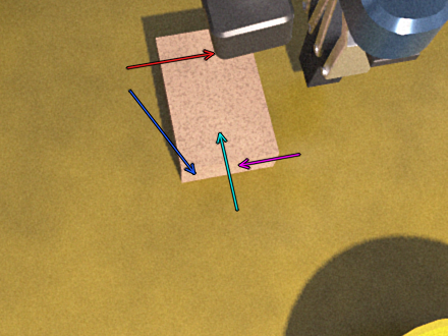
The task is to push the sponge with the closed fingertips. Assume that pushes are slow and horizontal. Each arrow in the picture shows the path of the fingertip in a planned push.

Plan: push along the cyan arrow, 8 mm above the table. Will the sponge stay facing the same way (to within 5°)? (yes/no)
yes
